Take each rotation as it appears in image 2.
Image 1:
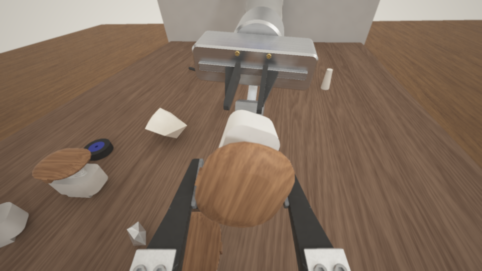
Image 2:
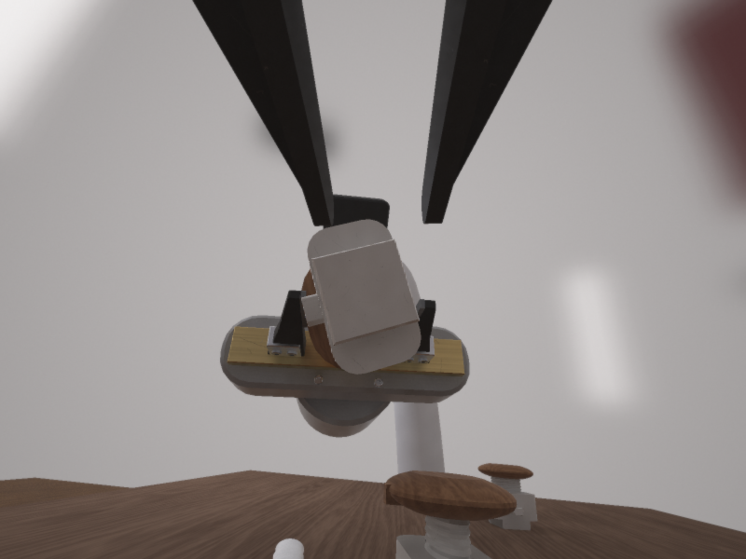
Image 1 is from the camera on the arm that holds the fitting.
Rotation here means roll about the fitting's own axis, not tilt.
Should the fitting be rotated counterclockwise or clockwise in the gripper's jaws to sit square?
clockwise
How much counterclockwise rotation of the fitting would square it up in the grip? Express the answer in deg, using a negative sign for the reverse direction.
-18.9
